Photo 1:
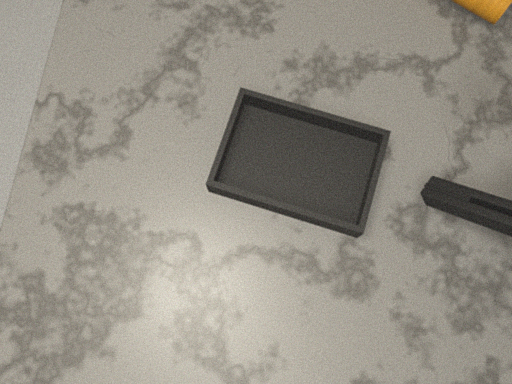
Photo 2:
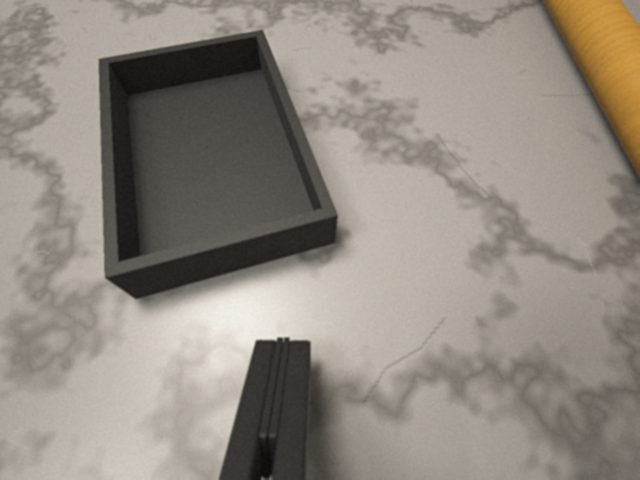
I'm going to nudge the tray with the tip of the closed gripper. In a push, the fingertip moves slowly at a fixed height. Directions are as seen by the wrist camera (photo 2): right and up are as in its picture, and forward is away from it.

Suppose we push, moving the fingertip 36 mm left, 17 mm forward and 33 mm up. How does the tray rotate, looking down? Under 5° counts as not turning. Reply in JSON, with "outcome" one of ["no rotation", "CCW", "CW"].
{"outcome": "CW"}

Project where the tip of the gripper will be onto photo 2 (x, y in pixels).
[185, 242]
